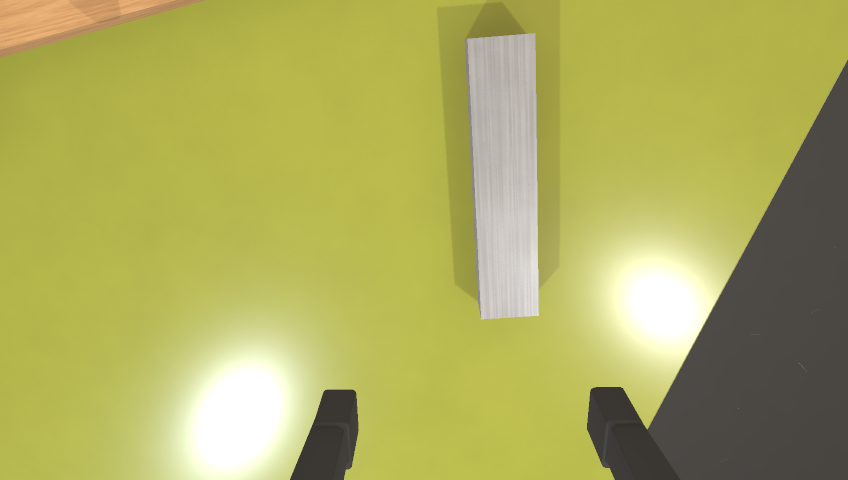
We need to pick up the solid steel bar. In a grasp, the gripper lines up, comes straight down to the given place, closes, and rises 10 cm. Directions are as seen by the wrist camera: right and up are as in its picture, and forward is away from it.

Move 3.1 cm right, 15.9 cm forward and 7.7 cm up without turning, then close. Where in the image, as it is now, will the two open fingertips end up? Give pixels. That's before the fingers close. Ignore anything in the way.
(447, 182) and (557, 180)

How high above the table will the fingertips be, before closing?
0.9 cm

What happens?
It's held firmly, and lifts cleanly.

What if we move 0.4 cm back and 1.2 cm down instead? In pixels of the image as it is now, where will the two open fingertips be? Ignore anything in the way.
(355, 463) and (593, 461)

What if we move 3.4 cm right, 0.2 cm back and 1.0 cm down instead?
(486, 452) and (720, 451)

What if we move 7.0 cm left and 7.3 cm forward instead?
(204, 354) and (357, 352)

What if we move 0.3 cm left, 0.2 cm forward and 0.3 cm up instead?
(347, 398) and (574, 396)

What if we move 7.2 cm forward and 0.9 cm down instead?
(379, 377) and (533, 376)

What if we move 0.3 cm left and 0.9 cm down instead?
(346, 444) and (576, 443)
